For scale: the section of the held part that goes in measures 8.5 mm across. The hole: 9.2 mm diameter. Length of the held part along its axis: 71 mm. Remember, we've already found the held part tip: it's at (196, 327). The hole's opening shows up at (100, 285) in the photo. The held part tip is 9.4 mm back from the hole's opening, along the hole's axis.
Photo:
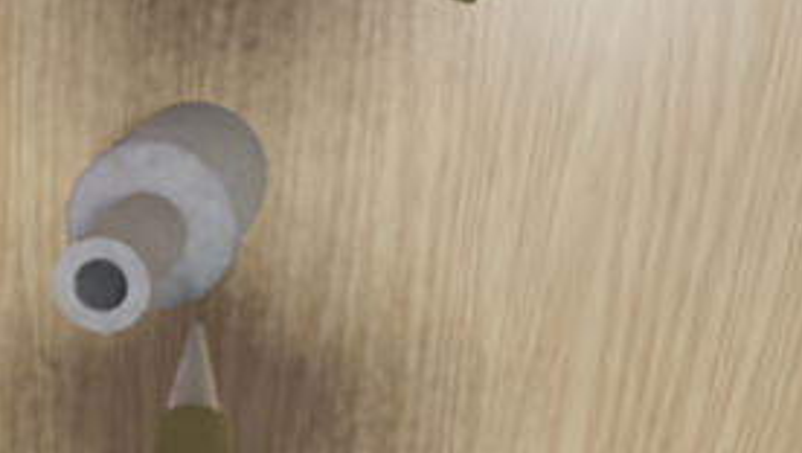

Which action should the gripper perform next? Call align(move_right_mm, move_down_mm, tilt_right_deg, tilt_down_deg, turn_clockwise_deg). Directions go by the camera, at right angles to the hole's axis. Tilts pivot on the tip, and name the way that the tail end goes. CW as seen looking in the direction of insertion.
align(-17.3, -3.4, -9, -7, 0)
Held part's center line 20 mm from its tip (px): (194, 391)
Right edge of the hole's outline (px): (128, 286)
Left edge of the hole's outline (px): (73, 285)
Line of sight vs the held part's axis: 26°
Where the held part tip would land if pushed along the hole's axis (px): (207, 308)
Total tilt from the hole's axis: 11°
